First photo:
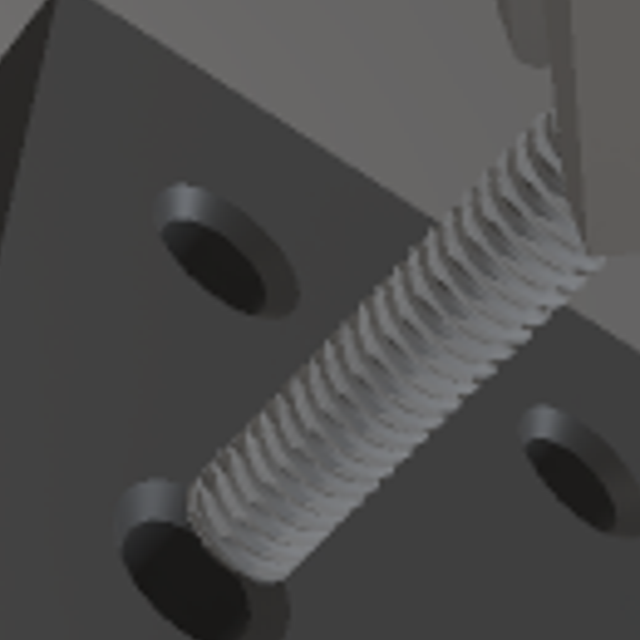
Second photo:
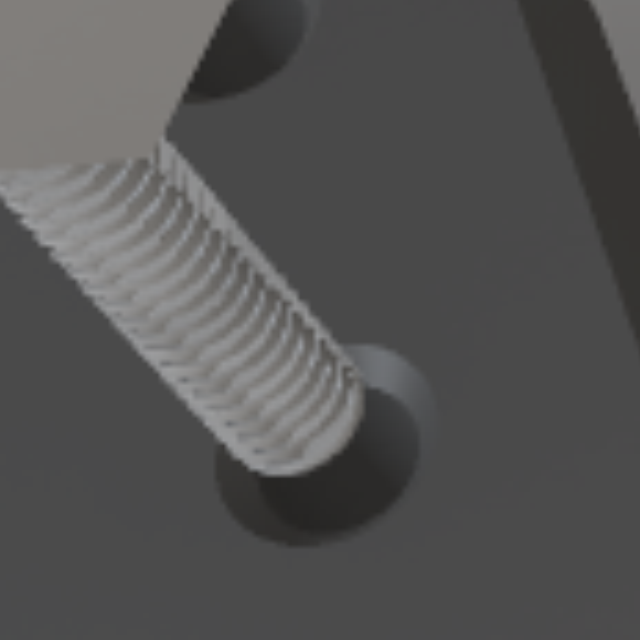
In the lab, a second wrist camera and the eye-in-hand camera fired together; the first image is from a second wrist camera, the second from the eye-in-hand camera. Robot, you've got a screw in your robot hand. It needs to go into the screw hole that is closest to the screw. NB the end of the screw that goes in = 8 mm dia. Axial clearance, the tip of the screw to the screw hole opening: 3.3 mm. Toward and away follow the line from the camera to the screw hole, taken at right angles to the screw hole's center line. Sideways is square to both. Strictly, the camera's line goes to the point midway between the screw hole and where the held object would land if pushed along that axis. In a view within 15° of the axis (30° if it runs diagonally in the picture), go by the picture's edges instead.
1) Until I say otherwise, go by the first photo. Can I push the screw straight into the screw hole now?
Yes. It's lined up and straight, so guide it straight in.
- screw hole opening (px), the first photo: [203, 566]
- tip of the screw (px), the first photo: [236, 531]
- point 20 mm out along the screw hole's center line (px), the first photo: [414, 346]
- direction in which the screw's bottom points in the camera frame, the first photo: [-0.60, 0.66, 0.46]
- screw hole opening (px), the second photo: [324, 443]
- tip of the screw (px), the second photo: [297, 415]
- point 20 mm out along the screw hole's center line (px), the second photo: [154, 245]
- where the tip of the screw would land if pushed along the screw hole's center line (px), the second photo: [323, 445]
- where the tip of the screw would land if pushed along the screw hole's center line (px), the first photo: [204, 565]
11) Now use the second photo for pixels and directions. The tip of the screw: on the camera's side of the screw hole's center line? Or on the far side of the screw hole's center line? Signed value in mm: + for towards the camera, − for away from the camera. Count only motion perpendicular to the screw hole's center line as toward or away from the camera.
0
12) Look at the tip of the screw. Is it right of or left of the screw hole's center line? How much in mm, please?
0 mm
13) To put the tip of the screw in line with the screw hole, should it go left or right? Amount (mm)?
0 mm
